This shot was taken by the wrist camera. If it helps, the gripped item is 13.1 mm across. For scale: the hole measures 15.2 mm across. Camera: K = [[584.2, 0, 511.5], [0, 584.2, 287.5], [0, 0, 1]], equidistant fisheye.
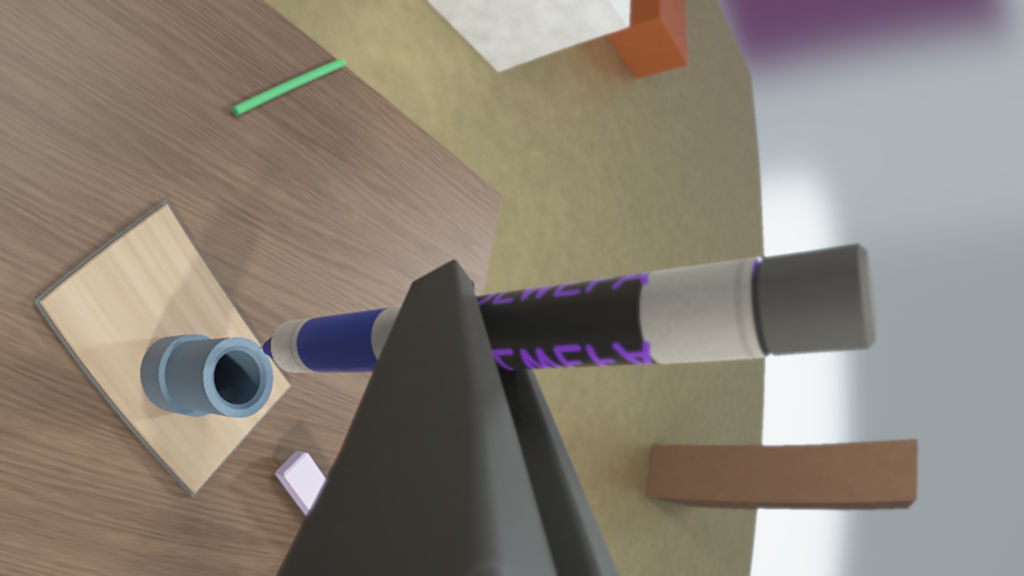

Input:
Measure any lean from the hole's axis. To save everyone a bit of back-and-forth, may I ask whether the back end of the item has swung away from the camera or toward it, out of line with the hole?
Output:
Toward
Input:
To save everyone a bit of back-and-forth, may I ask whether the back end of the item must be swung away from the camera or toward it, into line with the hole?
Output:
Away
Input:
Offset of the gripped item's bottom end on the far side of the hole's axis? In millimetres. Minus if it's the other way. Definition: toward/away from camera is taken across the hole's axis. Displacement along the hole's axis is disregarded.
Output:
5.8
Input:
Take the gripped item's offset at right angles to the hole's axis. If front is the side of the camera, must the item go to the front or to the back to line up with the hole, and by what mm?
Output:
To the front, 5.8 mm.
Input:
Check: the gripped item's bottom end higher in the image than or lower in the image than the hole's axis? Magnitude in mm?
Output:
higher, 8.0 mm
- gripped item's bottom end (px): [261, 348]
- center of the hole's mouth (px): [239, 377]
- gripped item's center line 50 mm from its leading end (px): [367, 341]
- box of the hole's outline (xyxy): [215, 350, 262, 404]
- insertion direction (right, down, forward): [-0.81, 0.10, 0.58]
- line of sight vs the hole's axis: 27°
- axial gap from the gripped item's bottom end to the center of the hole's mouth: 2.7 mm
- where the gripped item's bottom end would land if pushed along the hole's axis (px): [256, 348]
